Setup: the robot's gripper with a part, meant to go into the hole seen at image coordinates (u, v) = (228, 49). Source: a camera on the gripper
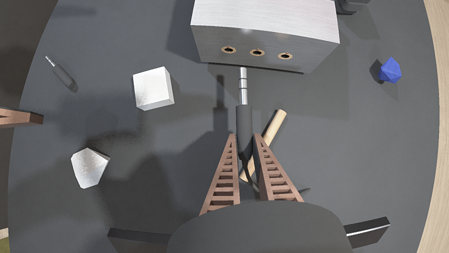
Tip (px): (242,68)
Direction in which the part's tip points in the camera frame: [-0.01, -0.99, 0.12]
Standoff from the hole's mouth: 15.4 mm
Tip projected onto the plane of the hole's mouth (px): (243,49)
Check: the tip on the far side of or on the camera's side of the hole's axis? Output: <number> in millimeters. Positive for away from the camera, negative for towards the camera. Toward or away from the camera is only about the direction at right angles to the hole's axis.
-2.6
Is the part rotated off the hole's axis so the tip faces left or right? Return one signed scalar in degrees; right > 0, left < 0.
-6
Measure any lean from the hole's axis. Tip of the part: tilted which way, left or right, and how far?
6° to the left
